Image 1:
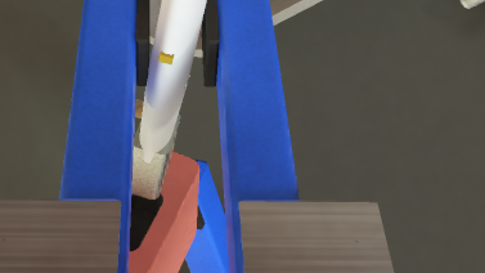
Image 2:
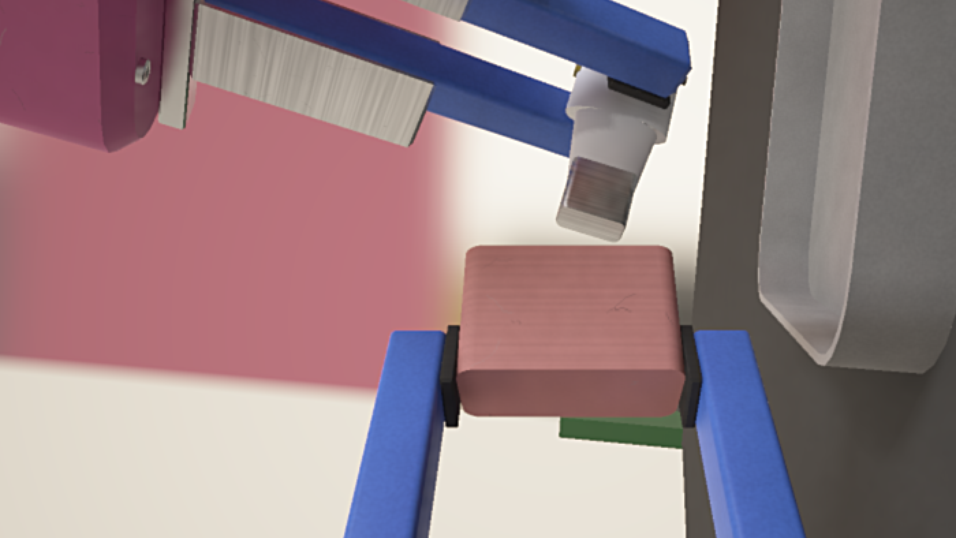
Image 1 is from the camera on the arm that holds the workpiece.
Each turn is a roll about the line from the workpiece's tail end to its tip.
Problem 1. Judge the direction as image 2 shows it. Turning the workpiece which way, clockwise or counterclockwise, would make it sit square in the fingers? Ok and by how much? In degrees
13° clockwise
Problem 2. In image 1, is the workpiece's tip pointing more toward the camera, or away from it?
Away
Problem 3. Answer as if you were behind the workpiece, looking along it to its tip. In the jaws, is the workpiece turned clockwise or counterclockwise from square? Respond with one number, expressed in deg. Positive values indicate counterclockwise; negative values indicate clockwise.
-13
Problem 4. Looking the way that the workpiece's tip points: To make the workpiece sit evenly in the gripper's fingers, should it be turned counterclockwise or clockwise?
Counterclockwise
